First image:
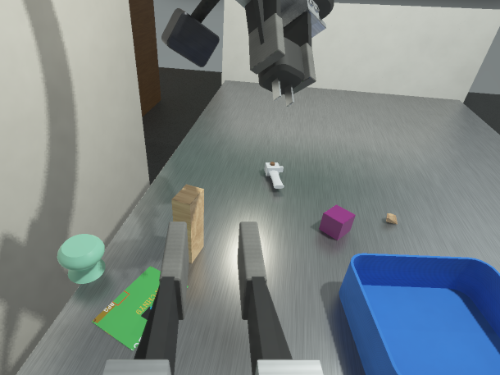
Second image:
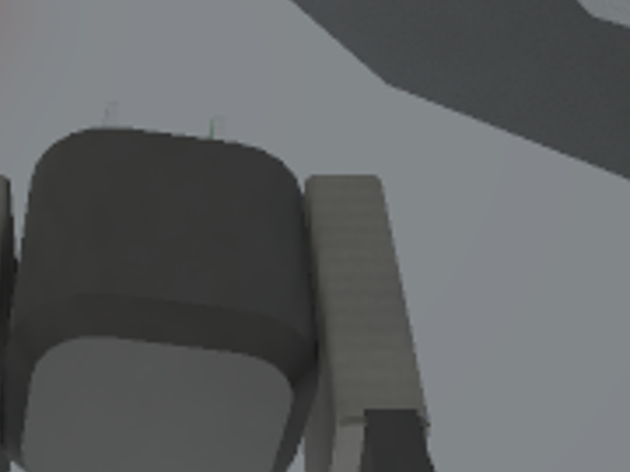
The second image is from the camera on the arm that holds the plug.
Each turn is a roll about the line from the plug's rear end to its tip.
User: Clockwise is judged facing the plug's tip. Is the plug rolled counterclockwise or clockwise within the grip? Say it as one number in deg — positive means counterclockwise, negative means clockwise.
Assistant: 8.7
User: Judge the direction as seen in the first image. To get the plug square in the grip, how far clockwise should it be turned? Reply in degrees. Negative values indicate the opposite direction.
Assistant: 8.7
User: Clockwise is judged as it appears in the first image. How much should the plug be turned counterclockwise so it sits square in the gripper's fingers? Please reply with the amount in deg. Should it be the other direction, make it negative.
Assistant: -8.7
